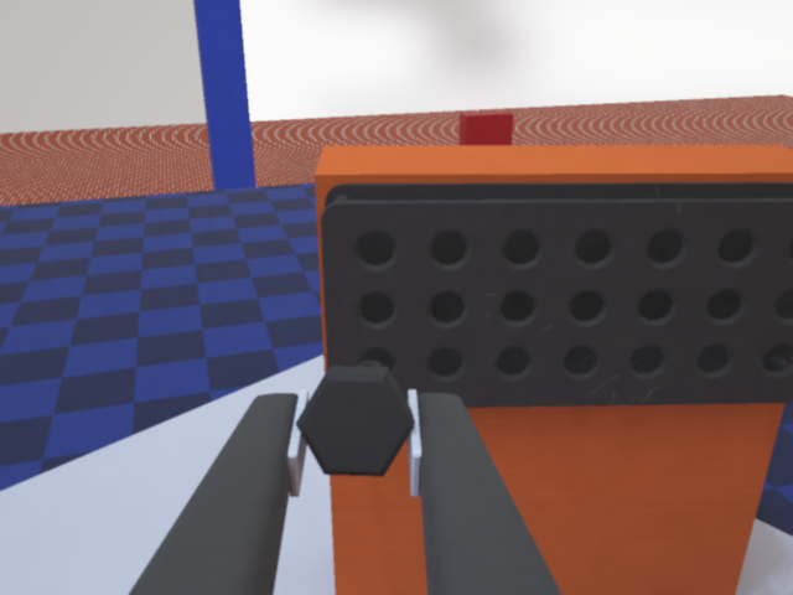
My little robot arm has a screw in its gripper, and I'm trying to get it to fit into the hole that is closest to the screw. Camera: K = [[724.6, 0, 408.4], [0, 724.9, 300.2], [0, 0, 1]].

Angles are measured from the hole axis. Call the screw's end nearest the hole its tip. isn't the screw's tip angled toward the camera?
no
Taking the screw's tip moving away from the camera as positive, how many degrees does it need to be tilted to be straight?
-20°
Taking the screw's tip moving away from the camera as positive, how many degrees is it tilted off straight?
20°
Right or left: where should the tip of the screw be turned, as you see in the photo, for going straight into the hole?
left
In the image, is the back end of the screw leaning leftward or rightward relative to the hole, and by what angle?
Leftward, 4°
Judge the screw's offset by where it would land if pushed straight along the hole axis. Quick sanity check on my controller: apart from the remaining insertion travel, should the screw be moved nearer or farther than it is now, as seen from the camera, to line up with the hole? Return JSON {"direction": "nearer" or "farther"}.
{"direction": "farther"}
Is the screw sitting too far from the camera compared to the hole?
No
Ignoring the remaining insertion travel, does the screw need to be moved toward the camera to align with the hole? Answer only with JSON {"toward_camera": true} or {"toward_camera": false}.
{"toward_camera": false}
